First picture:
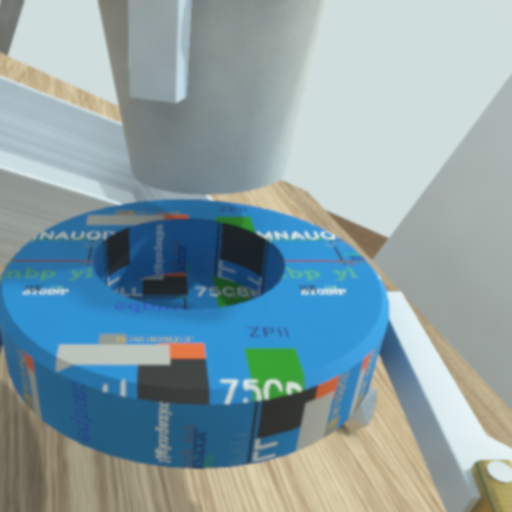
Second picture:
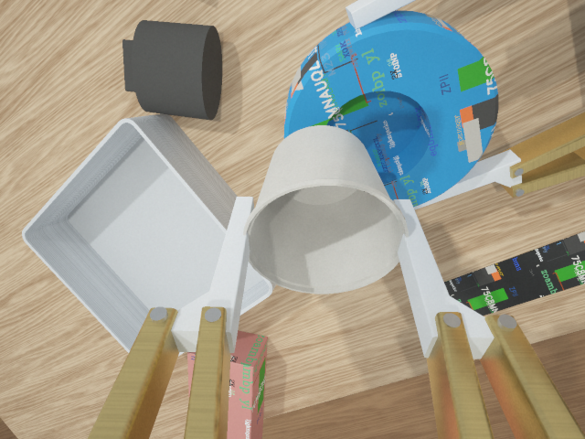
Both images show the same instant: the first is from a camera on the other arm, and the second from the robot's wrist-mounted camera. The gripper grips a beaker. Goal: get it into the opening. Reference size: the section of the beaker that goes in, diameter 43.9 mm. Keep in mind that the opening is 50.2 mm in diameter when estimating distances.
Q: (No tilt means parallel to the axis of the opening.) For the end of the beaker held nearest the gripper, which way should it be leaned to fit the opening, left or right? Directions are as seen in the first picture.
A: right
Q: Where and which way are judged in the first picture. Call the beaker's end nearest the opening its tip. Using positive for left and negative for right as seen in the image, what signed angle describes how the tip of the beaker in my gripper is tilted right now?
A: -2°
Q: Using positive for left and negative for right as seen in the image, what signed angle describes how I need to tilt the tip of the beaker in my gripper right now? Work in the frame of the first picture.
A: 2°
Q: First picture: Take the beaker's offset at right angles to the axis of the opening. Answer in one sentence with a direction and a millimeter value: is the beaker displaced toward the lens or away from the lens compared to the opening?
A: It is displaced 26.4 mm away from the lens.
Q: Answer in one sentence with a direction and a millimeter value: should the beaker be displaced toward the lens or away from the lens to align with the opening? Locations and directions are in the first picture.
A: It should be displaced 26.4 mm toward the lens.
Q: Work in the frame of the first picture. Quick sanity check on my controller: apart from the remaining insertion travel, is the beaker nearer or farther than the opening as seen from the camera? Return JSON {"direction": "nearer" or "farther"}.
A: {"direction": "farther"}
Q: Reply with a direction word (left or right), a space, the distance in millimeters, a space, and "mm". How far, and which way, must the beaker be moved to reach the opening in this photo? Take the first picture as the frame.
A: left 4.4 mm
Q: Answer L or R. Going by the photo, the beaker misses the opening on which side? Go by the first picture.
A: R
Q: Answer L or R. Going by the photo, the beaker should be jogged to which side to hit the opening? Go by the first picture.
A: L
